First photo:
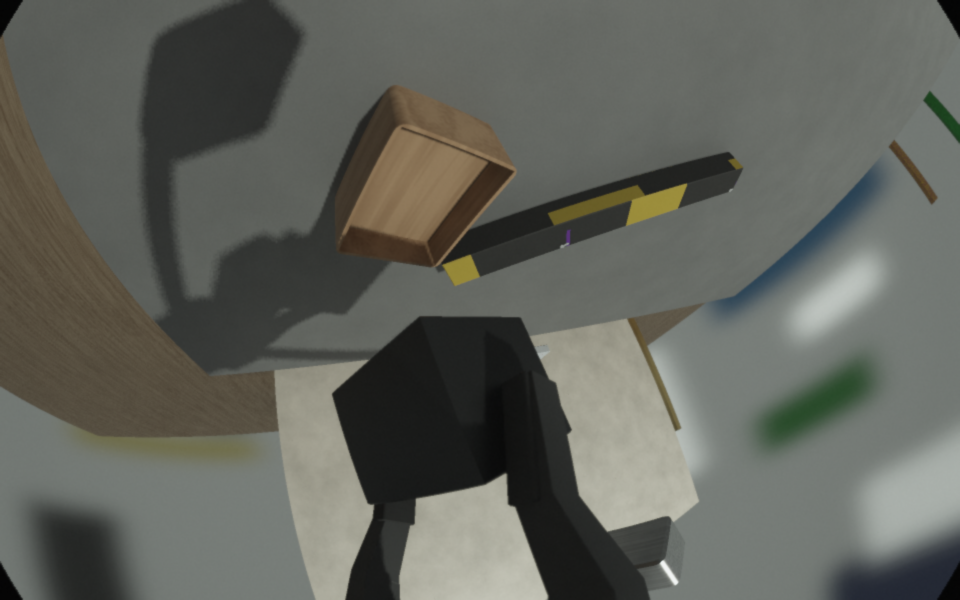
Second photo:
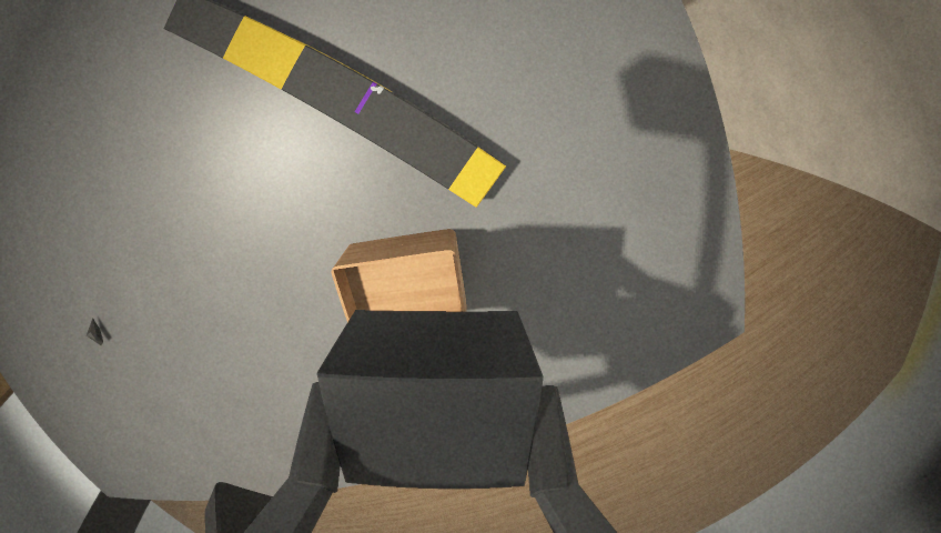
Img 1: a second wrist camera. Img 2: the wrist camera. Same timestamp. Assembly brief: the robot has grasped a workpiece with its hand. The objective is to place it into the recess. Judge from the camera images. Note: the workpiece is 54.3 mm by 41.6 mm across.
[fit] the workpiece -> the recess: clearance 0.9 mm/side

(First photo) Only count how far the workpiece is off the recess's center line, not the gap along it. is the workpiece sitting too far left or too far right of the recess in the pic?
too far left
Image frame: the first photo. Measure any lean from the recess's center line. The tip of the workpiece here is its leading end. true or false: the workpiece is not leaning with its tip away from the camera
true
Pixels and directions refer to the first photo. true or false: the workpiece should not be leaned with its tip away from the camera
false
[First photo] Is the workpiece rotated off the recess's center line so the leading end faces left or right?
Left
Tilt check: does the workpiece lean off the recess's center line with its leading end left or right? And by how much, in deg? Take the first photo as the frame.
6.1° left
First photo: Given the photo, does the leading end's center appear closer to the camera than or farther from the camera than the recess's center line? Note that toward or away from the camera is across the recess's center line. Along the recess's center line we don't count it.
Farther
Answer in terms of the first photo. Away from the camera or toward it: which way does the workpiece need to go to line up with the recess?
toward
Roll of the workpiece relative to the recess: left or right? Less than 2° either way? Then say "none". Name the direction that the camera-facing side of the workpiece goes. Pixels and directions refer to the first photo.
Right
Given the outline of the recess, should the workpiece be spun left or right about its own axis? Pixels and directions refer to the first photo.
Left
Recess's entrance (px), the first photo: (421, 210)
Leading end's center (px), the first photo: (421, 356)
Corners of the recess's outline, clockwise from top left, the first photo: (401, 126), (514, 171), (434, 266), (338, 251)
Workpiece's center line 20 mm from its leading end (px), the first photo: (442, 415)
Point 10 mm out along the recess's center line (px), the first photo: (426, 231)
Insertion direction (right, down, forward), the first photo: [-0.28, -0.85, 0.46]
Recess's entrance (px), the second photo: (400, 302)
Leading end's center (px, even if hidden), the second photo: (436, 363)
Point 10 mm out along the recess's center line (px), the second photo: (397, 314)
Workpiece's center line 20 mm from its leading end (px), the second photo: (434, 398)
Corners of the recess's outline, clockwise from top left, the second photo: (333, 269), (452, 252), (465, 333), (358, 344)
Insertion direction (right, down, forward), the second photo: [-0.02, -0.43, 0.90]
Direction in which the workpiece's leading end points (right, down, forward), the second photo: [-0.02, -0.30, 0.96]
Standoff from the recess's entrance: 46.7 mm
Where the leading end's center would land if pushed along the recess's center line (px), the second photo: (440, 298)
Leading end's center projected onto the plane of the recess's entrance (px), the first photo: (397, 244)
